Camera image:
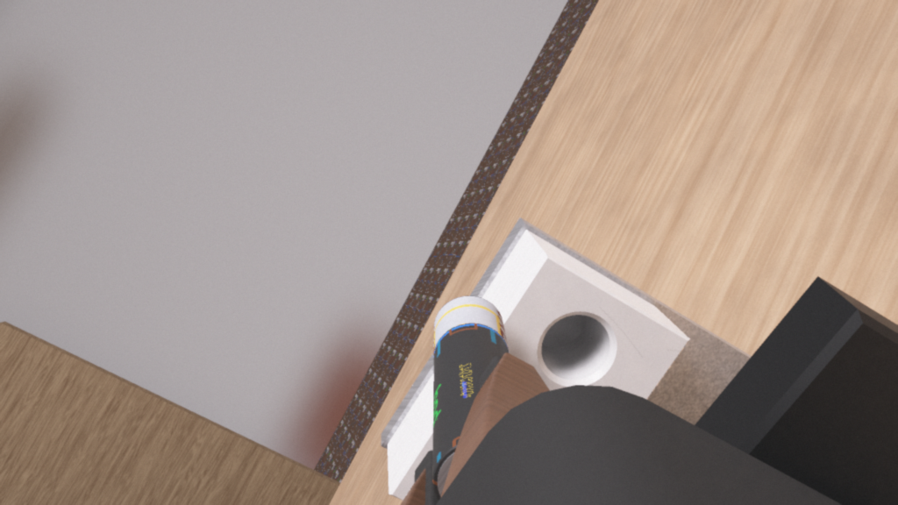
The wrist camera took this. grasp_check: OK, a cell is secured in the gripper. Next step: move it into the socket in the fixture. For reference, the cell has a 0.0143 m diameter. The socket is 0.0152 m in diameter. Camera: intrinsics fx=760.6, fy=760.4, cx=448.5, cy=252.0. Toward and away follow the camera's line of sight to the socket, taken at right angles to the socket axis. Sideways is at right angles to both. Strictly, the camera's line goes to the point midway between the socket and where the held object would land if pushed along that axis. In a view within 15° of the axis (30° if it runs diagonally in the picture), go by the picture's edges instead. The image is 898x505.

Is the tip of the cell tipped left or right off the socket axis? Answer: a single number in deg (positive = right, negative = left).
7

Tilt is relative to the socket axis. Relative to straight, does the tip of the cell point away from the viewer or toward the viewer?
toward

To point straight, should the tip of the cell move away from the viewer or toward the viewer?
away

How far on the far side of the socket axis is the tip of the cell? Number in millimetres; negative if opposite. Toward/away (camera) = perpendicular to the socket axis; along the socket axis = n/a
-18
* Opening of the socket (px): (577, 349)
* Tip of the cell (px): (468, 326)
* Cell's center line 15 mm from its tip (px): (471, 362)
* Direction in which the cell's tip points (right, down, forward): [-0.01, -0.36, 0.93]
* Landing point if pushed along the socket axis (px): (466, 320)
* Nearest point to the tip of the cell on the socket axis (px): (581, 357)
